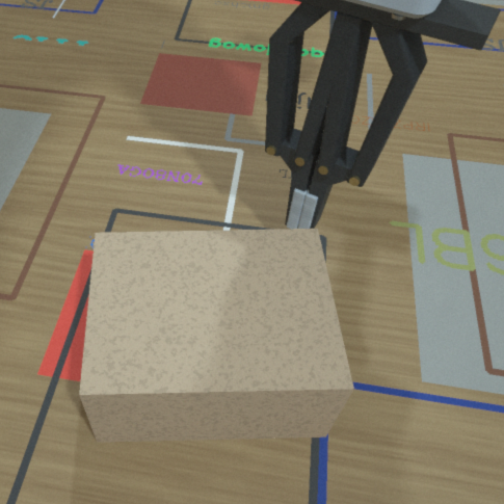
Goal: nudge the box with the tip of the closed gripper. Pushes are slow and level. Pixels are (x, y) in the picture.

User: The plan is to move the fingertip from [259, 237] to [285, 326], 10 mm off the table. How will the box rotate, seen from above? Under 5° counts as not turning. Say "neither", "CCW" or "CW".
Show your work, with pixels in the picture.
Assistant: In the picture, it goes mostly down.
The center of mass is at [209, 333]. Projected to the push's height, it's at [208, 350].
The push's line passes right of the center of mass.
Pushing down, right of the center of mass, turns it clockwise.
Answer: CW
